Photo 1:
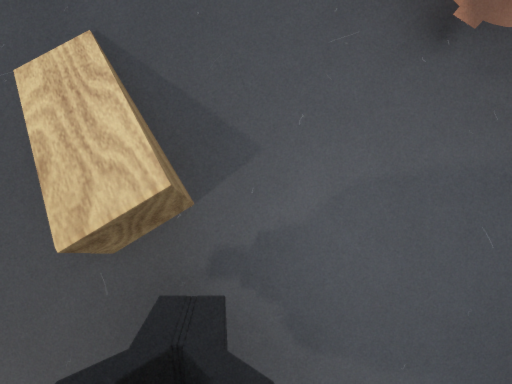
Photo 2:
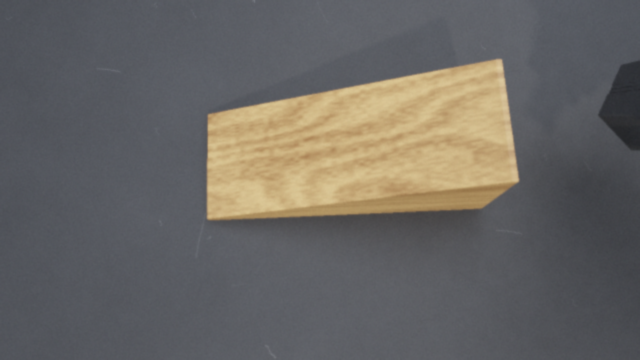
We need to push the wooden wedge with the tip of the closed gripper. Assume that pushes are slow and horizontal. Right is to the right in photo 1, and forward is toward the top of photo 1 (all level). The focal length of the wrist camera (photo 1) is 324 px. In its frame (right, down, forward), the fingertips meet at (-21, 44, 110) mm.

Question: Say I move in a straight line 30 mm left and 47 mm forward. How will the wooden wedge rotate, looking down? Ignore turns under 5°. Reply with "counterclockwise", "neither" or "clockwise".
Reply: neither

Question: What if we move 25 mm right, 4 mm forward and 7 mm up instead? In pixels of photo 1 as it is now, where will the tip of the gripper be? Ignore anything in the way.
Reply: (268, 314)

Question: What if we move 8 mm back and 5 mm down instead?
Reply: (195, 343)

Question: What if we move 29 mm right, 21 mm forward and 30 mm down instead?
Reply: (274, 257)
